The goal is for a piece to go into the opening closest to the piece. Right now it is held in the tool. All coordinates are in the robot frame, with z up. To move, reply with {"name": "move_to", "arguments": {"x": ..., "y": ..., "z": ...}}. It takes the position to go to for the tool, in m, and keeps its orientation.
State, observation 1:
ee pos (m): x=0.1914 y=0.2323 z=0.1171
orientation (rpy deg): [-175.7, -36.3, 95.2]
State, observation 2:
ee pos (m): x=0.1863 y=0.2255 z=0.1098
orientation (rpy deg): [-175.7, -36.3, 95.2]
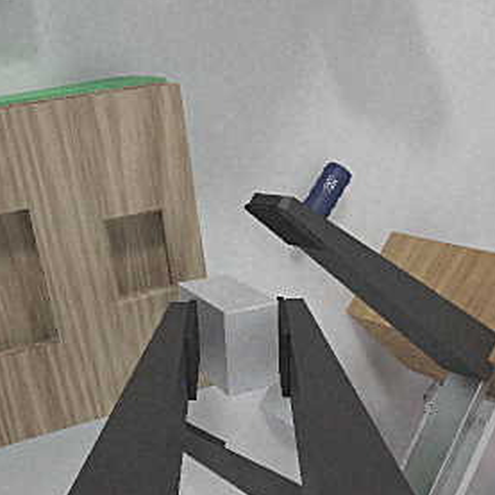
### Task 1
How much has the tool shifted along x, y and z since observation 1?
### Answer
x=-0.0051 y=-0.0068 z=-0.0073
